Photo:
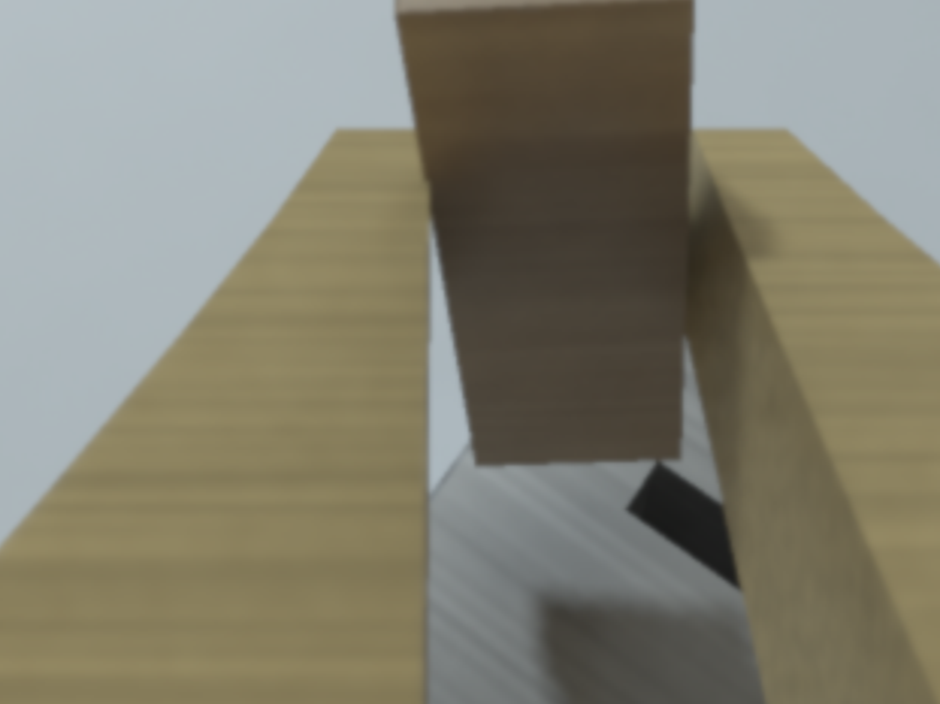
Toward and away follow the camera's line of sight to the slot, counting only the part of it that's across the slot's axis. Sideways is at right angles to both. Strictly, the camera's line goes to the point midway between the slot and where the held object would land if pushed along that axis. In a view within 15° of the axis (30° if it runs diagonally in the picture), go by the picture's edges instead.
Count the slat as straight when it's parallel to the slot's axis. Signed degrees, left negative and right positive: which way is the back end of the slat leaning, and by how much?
-6°
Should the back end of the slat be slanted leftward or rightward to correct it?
It should be slanted rightward.
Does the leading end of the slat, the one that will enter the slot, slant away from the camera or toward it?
toward
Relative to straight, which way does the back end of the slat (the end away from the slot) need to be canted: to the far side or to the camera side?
Camera side
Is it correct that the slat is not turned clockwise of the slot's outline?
Yes
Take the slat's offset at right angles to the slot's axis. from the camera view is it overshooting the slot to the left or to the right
to the left
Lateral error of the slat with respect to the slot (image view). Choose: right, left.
Left
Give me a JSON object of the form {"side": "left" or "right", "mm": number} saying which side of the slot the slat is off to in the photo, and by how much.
{"side": "left", "mm": 13.1}
